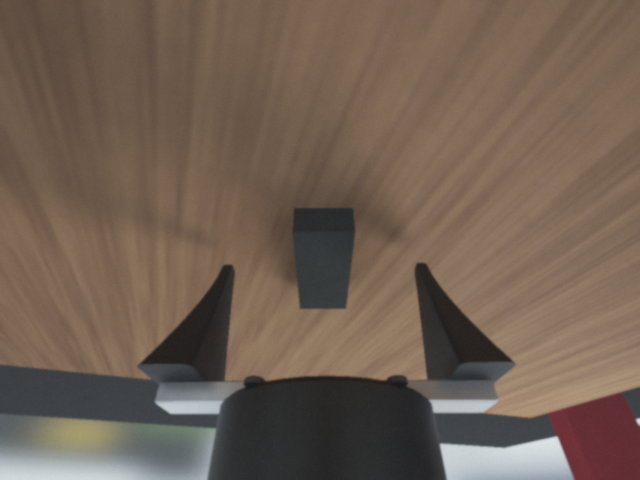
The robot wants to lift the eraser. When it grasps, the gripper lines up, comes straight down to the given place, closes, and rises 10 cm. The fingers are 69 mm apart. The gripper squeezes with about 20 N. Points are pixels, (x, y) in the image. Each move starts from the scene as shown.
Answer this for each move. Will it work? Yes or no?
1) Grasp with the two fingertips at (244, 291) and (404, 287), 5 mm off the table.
Yes
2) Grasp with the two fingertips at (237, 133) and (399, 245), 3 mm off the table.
No
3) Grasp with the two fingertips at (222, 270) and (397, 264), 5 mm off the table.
Yes
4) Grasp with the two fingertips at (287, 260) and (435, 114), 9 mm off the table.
No
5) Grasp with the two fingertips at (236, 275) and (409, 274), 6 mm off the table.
Yes
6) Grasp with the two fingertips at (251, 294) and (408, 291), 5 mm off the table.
Yes
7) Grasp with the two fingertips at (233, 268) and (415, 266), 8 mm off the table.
Yes
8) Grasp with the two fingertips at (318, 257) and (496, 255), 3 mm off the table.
No
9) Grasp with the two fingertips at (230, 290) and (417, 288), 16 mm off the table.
No
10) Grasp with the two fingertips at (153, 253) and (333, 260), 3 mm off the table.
No
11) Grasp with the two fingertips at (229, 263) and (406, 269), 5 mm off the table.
Yes
